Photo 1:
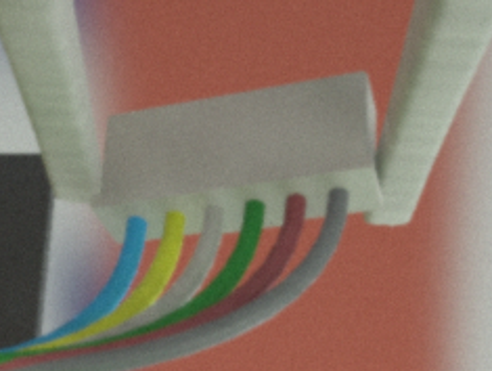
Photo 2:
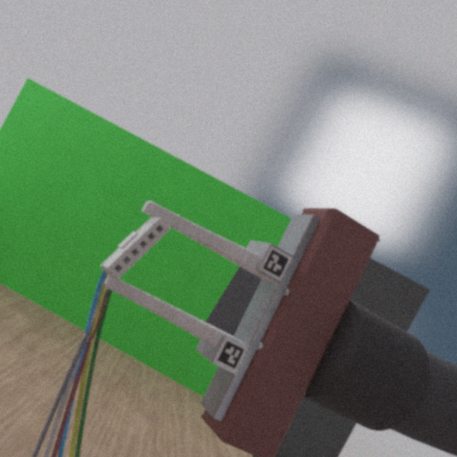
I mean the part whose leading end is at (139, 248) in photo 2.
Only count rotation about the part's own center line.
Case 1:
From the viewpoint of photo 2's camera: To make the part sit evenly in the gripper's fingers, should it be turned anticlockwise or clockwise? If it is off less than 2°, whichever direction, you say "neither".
anticlockwise
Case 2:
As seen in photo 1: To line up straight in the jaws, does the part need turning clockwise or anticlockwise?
clockwise
